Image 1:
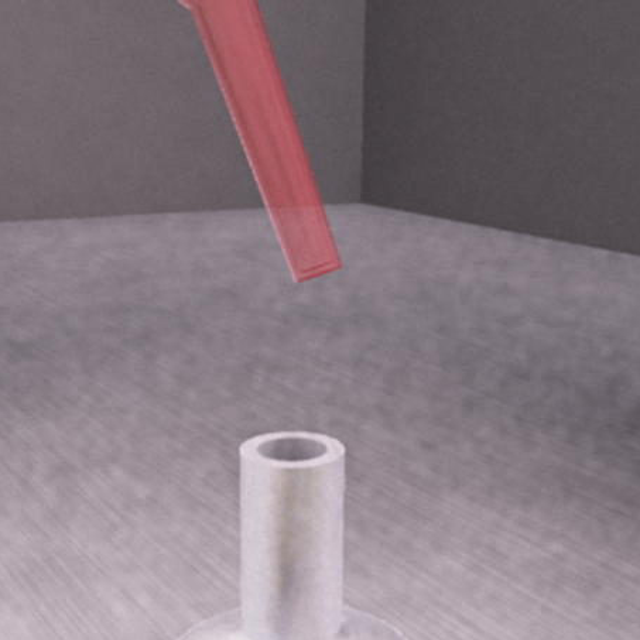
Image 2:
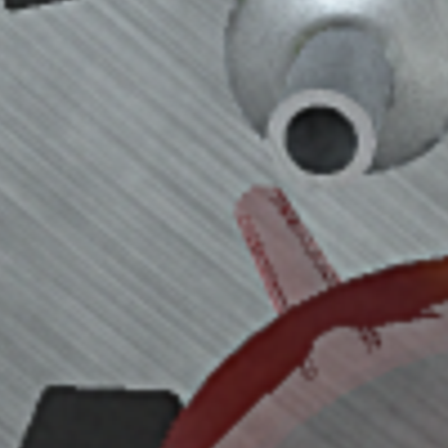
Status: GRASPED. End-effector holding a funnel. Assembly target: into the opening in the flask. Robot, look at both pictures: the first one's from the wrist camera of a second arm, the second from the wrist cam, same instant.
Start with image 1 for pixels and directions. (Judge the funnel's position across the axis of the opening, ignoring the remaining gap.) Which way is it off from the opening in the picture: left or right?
Right

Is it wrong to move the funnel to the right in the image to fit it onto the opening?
Yes

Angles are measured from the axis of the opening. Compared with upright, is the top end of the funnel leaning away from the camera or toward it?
away

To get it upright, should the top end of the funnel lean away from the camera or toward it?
toward

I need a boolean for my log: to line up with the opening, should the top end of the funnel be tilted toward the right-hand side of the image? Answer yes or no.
yes

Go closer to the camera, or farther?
Farther.
